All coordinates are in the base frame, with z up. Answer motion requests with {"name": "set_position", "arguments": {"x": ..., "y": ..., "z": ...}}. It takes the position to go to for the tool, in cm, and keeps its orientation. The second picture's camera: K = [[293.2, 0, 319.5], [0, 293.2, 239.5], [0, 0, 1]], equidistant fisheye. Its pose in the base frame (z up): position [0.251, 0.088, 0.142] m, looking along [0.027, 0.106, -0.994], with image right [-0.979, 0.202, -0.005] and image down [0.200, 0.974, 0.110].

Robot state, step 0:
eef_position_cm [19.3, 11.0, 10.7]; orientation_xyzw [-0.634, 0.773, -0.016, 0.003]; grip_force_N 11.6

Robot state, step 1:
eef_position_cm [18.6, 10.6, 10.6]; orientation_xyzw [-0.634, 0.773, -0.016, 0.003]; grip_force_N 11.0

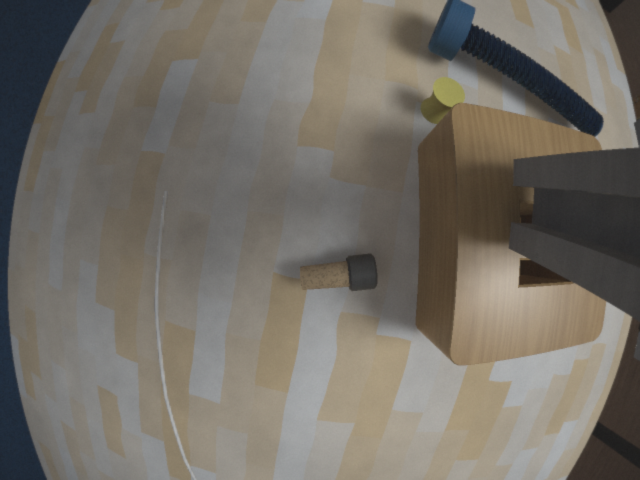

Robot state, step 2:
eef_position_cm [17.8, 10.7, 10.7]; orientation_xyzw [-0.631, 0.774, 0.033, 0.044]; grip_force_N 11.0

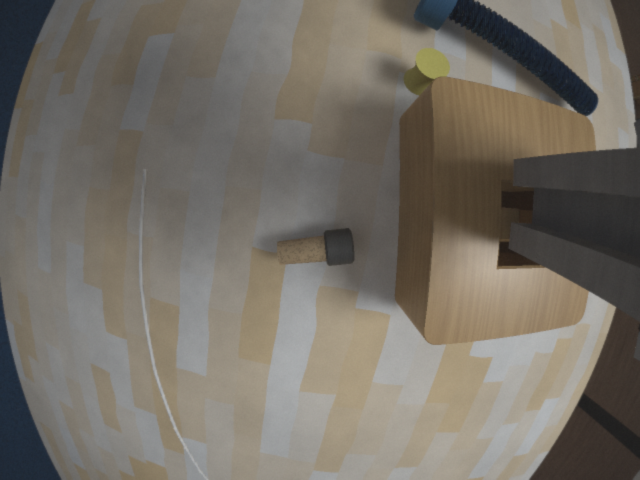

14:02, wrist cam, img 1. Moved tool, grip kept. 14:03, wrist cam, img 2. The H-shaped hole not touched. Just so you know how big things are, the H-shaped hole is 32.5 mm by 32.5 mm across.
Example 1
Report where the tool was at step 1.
[18.6, 10.6, 10.6]
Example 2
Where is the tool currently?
[17.8, 10.7, 10.7]
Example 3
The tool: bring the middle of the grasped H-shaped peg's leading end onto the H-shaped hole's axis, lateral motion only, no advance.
{"name": "set_position", "arguments": {"x": 17.9, "y": 11.5, "z": 10.7}}
